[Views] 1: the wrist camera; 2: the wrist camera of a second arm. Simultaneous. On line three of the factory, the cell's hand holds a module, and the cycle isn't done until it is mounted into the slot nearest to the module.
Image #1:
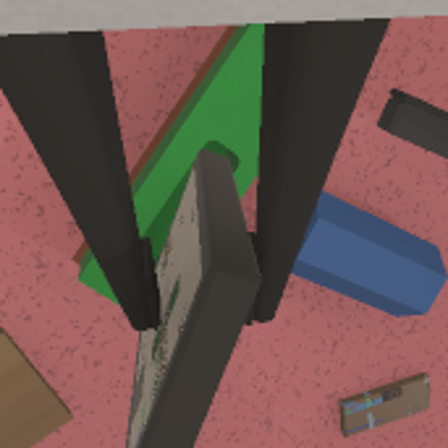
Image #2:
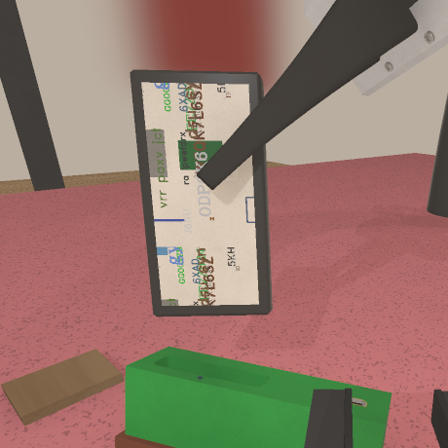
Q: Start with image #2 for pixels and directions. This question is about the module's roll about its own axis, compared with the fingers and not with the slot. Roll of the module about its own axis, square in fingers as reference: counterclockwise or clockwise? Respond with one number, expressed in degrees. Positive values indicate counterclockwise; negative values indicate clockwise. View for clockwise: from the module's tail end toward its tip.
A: -23
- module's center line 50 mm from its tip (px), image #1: (185, 298)
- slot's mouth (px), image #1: (178, 218)
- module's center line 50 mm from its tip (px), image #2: (206, 197)
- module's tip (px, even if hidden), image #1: (184, 234)
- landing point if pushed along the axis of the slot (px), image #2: (211, 370)

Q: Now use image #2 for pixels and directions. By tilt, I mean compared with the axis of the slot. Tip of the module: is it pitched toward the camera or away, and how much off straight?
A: Toward, 4°

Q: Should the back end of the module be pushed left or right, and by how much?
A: Right, 6°

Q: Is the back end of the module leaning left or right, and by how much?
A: Left, 6°
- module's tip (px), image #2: (214, 314)
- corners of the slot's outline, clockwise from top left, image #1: (210, 136), (243, 159), (148, 297), (114, 276)

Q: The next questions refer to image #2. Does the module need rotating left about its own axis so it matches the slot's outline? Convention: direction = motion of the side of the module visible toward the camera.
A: yes
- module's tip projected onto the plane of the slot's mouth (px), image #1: (178, 218)

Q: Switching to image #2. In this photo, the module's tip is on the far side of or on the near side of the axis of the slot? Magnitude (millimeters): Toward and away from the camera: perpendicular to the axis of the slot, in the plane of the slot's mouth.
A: 0 mm
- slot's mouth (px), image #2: (212, 370)
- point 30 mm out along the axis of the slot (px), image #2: (215, 306)
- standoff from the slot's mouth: 26 mm
